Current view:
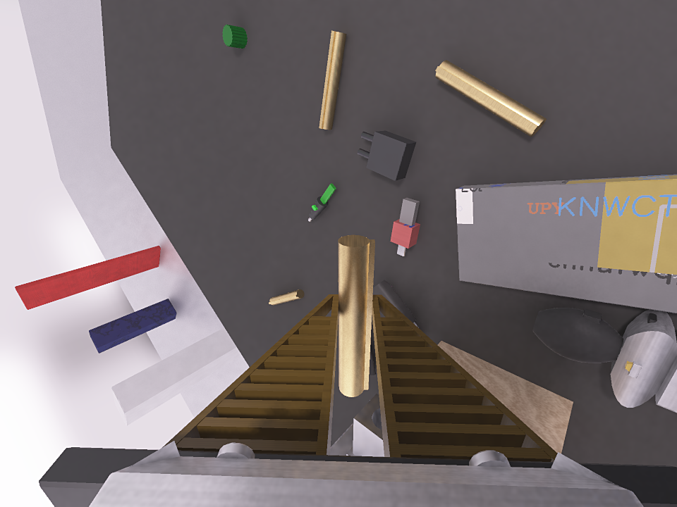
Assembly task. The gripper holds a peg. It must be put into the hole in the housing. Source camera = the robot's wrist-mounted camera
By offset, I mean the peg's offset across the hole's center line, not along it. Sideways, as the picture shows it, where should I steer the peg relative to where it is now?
Further right
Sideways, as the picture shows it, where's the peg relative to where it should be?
Too far left
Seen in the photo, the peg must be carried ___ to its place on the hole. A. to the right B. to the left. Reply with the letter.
A
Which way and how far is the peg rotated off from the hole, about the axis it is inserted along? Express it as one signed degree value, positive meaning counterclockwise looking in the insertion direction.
+39°
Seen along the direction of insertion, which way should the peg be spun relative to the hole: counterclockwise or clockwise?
It should be spun clockwise.
